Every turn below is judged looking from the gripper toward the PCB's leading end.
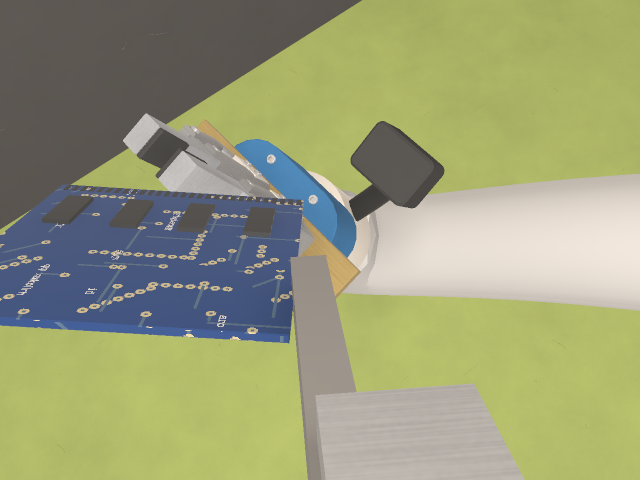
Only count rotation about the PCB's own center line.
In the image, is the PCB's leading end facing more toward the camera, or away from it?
away

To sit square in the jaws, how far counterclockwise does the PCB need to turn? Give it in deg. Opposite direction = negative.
5
